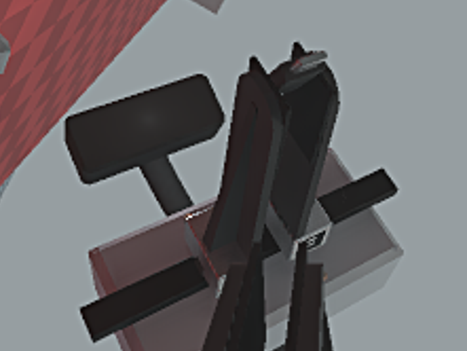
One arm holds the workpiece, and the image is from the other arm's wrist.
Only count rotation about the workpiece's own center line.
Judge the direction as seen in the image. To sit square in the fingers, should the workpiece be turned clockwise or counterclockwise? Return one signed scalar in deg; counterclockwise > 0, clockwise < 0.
0
